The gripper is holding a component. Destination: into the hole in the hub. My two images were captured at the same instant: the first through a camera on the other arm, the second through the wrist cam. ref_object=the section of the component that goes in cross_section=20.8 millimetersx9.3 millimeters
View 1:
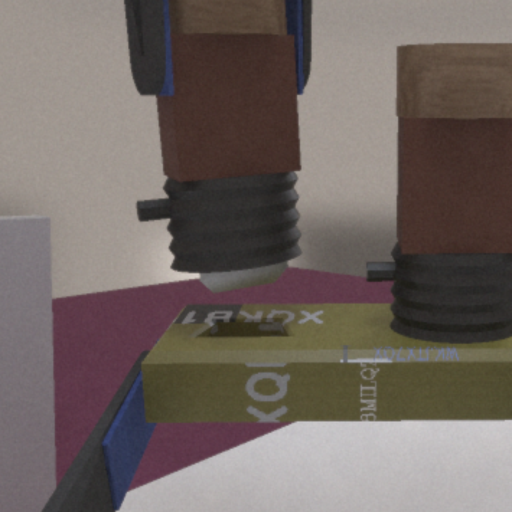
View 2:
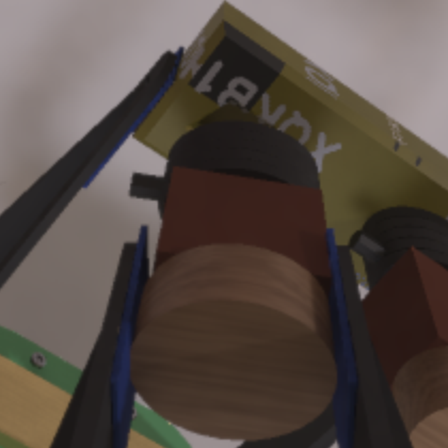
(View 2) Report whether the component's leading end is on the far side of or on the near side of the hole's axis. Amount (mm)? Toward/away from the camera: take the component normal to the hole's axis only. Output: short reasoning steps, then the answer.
View 2: tip at [243, 157], hole at [246, 138]
View 1: tip at [240, 284], hole at [245, 327]
Let g be the gap along the axis, d the offset away from view 2's camera, and s the offset to the right in view 2
s ≈ -0.5 mm
In view 2 it looks 4.1 mm out along the axis: 0.43 g + 0.9 d = 4.1
In view 1 it looks 10.0 mm out along the axis: 0.93 g - 0.32 d + 0.16 s = 10.0
Solving: g = 10.7 mm, d = -0.5 mm
Final answer: Near side, 0.5 mm
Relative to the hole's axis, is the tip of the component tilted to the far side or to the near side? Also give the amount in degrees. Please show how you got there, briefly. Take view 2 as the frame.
If it were straight, the component would be seen about 27° from end-on
It's seen about 25° from end-on
Its tail end leans 27 - 25 = 2° to the near side, so its tip points to the far side
Final answer: Far side, 2 degrees
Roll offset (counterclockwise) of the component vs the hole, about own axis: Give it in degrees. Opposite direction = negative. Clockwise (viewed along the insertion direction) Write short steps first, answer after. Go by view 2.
Across its tip, its midline runs from [210, 152] to [276, 162]
Matched to the hole, that would run from [216, 138] to [270, 175]
So it's rolled about 27° counterclockwise
Final answer: +27
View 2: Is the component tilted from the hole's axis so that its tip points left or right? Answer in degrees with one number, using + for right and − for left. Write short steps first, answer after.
Tip at [243, 157]
50 mm back along its center line: [237, 289]
If it were straight, that would be at [242, 298]
The difference has a component of 5.9 px left
At about 6.25 px/mm, that's 5.9 / 6.25 = 0.9 mm
Its tail end leans asin(0.9 / 50) = 1° that way, so its tip points right
Final answer: +1
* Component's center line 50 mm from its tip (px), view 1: [223, 66]
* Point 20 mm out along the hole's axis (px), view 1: [241, 246]
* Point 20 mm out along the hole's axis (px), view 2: [246, 181]
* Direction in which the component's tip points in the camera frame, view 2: [0.01, -0.33, 0.95]
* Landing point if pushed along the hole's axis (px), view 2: [243, 135]
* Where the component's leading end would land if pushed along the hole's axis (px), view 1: [242, 327]
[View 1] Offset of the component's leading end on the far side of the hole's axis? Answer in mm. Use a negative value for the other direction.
+0.3
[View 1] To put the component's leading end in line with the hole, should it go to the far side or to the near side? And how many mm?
Near side, 0.3 mm
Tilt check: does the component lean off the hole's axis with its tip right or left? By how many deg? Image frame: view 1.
Right, 2 degrees
